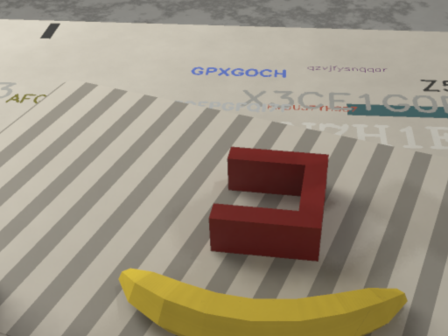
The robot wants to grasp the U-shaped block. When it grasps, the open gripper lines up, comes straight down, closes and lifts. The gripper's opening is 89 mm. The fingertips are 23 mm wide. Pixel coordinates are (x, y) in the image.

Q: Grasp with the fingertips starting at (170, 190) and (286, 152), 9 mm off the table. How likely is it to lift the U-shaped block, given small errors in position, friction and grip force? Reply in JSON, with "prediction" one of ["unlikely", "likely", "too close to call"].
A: {"prediction": "too close to call"}
